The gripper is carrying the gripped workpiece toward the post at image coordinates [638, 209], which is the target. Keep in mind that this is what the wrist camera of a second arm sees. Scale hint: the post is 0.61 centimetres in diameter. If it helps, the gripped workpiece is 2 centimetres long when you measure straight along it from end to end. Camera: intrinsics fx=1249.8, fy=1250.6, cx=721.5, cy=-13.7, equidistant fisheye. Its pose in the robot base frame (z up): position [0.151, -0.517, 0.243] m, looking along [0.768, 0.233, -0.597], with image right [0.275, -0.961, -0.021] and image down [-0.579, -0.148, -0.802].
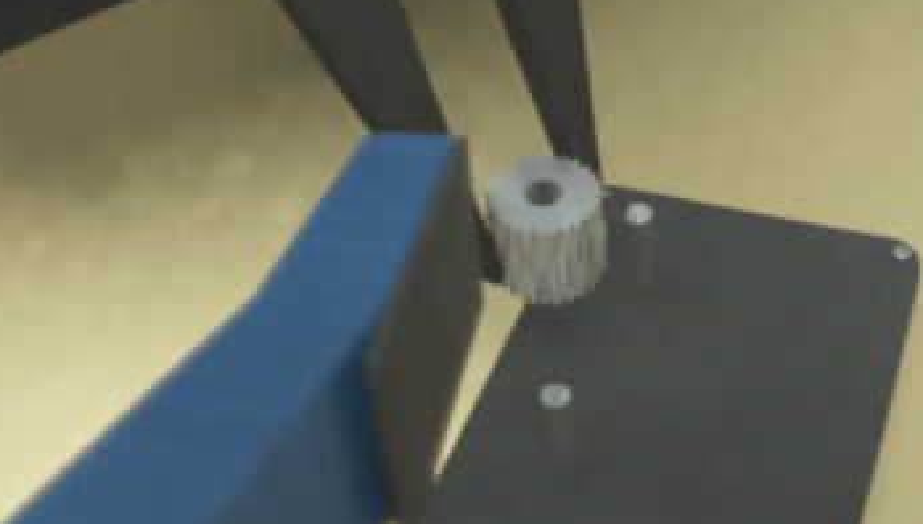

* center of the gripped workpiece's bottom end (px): (549, 264)
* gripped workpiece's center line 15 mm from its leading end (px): (544, 212)
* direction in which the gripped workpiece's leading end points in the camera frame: [-0.03, 0.83, 0.55]
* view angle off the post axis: 43.4°
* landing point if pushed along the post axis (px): (555, 297)
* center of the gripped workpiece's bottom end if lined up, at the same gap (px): (634, 175)
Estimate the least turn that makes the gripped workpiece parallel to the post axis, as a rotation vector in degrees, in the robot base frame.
[-2, -4, 0]
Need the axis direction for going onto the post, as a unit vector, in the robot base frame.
[0.00, 0.00, -1.00]
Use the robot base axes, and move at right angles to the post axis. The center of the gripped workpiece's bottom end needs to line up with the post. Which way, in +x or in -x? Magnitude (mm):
+x, 29.7 mm
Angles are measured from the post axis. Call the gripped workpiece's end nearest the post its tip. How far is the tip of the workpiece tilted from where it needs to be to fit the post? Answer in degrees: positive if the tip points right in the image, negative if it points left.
-3.6°
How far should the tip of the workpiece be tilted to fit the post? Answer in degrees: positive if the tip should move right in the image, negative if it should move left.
+3.6°
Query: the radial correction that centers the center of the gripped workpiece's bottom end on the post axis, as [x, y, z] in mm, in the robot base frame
[29.7, -8.9, 0.0]
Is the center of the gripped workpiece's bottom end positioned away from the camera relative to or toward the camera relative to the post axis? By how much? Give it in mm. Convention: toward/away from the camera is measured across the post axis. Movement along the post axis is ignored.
toward, 22.9 mm
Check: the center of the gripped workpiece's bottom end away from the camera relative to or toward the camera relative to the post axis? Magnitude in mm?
toward, 22.9 mm
